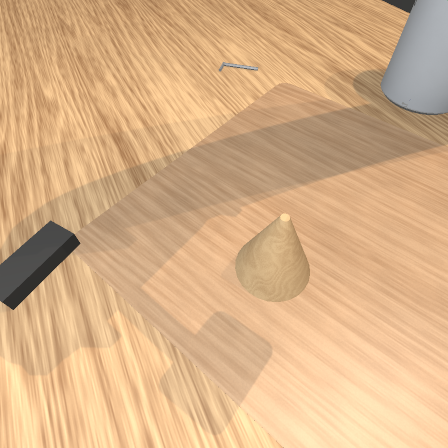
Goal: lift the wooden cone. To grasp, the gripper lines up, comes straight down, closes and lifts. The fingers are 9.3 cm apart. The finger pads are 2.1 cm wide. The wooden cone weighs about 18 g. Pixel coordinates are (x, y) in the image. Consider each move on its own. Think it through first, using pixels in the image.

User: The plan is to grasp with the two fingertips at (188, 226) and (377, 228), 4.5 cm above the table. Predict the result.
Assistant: Way in: clear.
The fingers overlap it by 0.4 cm from their tips.
Width at the pads: 0.7 cm
Once gripped, the pads press on it about 25° from head-on.
Weight: about 18 g
Center of mass: (275, 255), 0.0 cm horizontally from the middle of where it's gripped
The pads can hold that.
Answer: It's held firmly, and lifts cleanly.

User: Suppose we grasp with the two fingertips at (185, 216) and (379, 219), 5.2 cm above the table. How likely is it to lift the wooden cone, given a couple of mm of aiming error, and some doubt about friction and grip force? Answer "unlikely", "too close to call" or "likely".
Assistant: Way in: clear.
Between the pads: nothing. They close 0.2 cm short of it.
Answer: unlikely
